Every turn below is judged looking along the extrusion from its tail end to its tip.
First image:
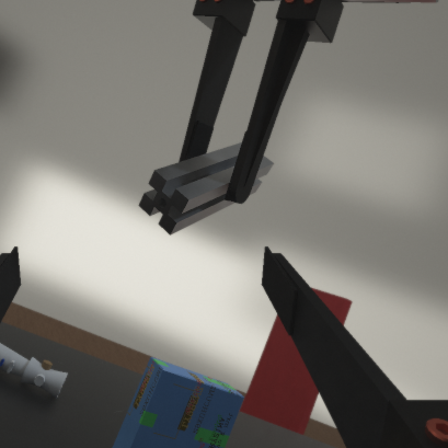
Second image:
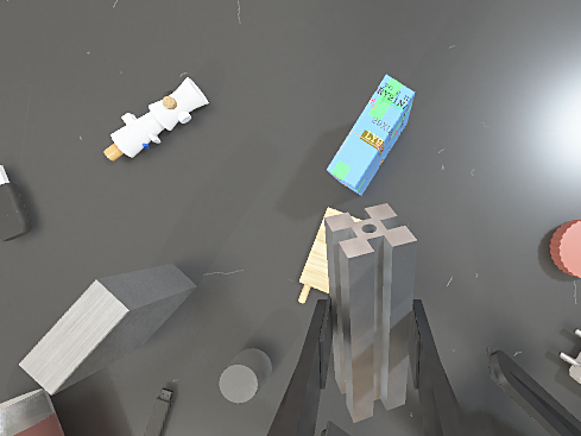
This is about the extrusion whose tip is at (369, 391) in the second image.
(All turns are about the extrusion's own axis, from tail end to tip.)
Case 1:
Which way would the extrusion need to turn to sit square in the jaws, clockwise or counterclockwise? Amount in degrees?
22.4 deg clockwise
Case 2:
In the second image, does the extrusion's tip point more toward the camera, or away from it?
Away
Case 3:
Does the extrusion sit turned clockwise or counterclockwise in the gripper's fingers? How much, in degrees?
22.4 deg counterclockwise
